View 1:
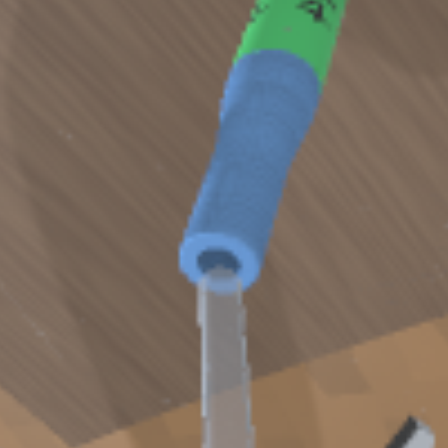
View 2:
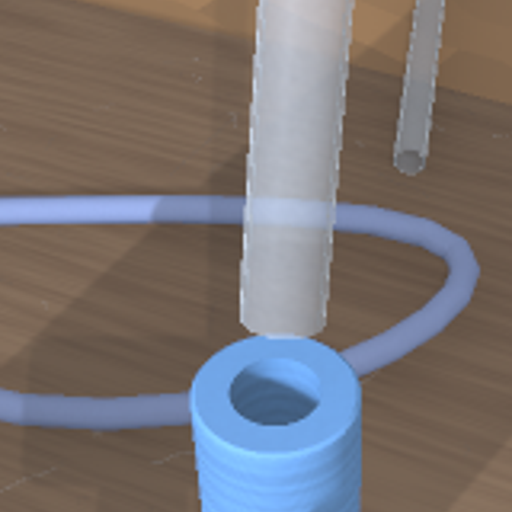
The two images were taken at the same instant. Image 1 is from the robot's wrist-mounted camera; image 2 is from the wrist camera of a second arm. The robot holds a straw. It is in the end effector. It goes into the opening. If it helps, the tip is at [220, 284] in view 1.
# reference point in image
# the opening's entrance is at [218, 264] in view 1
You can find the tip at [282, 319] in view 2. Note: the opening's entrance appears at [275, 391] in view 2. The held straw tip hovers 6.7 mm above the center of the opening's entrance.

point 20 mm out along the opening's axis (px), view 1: [195, 340]
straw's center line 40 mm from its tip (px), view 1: [227, 418]
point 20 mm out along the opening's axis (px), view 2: [267, 213]
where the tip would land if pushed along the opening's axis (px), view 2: [284, 375]
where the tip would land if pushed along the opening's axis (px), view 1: [227, 260]
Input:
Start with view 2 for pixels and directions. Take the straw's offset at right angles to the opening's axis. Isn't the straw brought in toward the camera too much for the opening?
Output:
No
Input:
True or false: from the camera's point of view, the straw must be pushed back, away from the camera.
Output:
False
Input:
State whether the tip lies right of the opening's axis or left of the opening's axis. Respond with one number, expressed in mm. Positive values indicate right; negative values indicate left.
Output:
0.8
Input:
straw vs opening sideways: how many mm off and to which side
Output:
0.8 mm, right
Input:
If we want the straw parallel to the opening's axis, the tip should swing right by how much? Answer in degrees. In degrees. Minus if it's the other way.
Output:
5.6
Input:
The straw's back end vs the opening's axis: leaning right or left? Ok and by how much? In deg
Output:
right, 5.6°
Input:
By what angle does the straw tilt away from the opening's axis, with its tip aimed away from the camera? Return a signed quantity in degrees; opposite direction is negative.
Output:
-16.6
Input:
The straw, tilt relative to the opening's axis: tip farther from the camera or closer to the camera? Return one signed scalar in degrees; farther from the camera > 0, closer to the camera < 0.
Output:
-16.6
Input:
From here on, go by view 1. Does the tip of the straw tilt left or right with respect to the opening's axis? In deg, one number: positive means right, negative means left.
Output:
-9.4
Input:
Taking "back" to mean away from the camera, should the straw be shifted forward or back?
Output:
back
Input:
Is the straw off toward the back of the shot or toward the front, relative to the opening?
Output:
Toward the front
